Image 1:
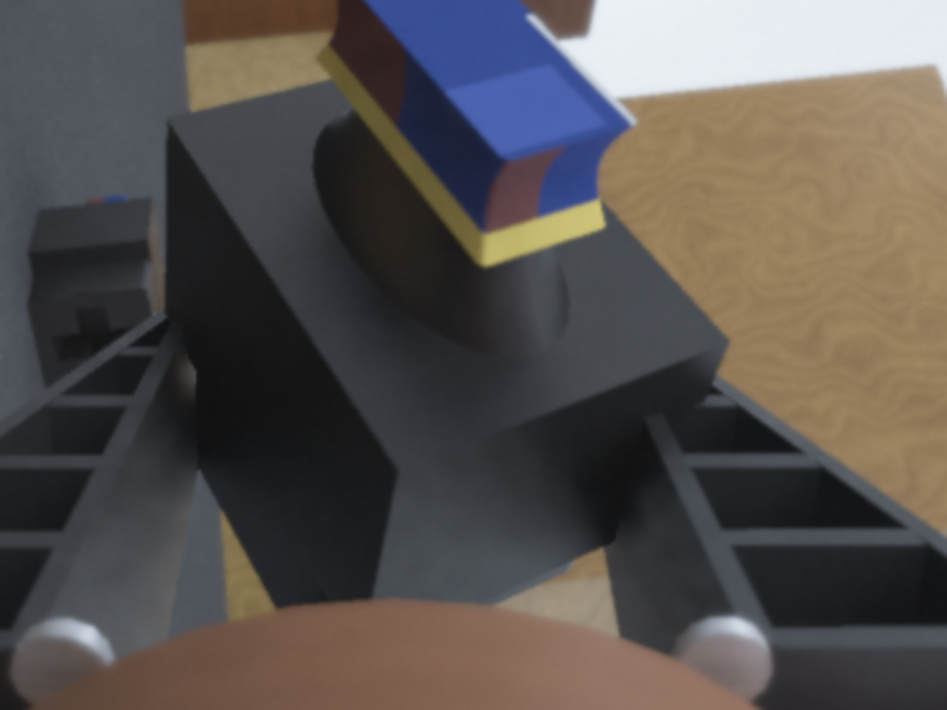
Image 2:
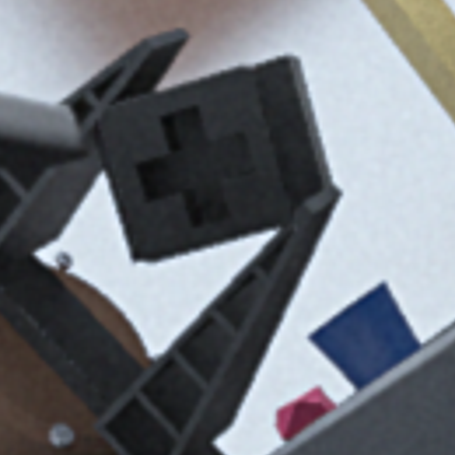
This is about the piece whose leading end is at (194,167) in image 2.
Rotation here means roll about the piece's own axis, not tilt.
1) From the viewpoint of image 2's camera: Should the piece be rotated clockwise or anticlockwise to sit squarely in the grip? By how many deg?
29 degrees anticlockwise
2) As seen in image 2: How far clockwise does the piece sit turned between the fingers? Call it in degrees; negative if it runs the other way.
29
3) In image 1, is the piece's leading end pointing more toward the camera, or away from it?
away
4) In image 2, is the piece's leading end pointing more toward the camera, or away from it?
toward
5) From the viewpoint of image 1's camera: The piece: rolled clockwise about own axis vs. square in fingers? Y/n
no
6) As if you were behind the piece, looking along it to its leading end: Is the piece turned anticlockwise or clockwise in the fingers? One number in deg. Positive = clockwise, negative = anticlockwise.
-29
